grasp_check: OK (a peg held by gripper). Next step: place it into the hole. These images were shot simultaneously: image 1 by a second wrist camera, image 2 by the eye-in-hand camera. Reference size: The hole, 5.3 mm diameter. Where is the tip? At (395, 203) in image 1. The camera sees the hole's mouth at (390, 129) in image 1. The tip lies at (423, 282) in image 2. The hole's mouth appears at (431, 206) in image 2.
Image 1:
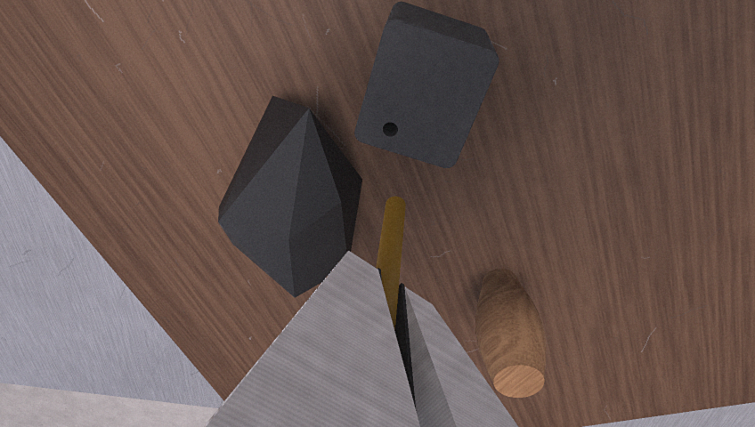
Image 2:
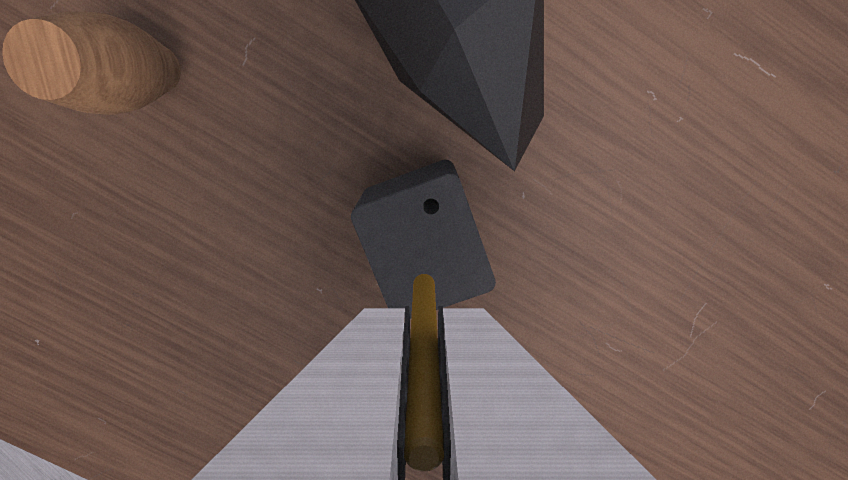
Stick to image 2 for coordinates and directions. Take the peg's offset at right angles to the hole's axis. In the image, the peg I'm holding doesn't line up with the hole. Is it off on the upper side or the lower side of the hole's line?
lower

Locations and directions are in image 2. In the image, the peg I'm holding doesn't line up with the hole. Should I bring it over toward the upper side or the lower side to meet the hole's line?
upper

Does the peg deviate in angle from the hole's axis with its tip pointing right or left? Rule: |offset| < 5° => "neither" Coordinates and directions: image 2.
neither

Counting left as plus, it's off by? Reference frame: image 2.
2.3 mm
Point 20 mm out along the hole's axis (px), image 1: (385, 153)
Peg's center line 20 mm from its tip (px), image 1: (389, 252)
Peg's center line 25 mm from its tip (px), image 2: (423, 330)
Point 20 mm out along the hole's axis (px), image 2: (431, 221)
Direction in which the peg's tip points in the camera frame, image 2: [0.00, -0.27, 0.96]
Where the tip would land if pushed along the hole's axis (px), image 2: (423, 223)
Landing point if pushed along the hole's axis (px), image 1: (405, 120)

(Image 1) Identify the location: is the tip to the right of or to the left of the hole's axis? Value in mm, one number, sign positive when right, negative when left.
4.9

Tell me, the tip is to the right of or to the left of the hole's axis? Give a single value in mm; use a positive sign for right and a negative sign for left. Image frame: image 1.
4.9
